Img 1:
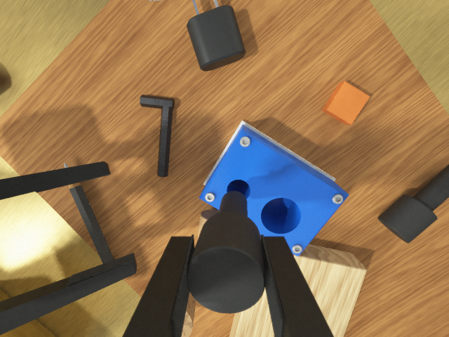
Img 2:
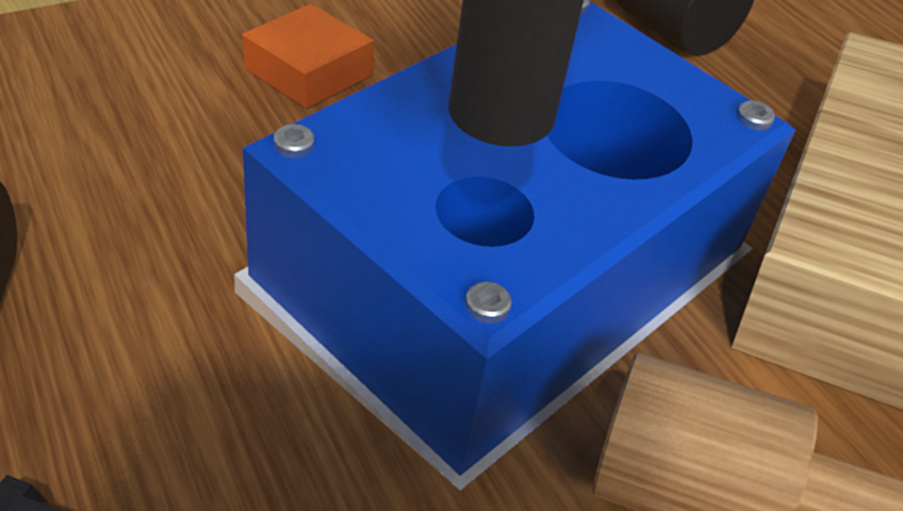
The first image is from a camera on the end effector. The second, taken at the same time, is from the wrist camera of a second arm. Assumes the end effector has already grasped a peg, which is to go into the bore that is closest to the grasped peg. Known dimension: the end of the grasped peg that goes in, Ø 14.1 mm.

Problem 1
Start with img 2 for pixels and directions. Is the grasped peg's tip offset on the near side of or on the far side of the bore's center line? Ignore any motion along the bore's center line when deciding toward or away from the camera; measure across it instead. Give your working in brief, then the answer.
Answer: Img 2: leading end at (501, 111), bore at (485, 210)
Img 1: leading end at (234, 203), bore at (238, 190)
Let g be the gap along the axis, d the offset away from img 2's camera, and s the offset to the right in img 2
s ≈ -0.3 mm
In img 2 it looks 13.2 mm out along the axis: 0.73 g + 0.69 d = 13.2
In img 1 it looks -1.8 mm across the axis (right is positive): 0.99 d + 0.15 s = -1.8
Solving: g = 19.8 mm, d = -1.8 mm
Final answer: near side

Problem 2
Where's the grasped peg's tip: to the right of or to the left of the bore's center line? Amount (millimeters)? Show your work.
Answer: Leading end at (501, 111), bore at (485, 210)
Gap along the axis ≈ 19.9 mm
Pushed straight in, it lands at (481, 218)
Its miss has a component of 2.1 px left
Scale that way ≈ 6.88 px/mm
Offset = 2.1 / 6.88 = 0.3 mm
Final answer: left, 0.3 mm
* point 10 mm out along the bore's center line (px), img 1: (238, 196)
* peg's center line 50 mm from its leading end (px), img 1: (227, 261)
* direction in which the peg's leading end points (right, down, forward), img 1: [0.08, -0.25, 0.96]
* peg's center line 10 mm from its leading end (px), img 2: (513, 47)
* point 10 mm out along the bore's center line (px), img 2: (495, 159)
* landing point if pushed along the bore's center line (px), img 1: (235, 190)

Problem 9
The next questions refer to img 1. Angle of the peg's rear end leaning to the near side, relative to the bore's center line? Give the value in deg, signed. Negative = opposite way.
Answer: 0
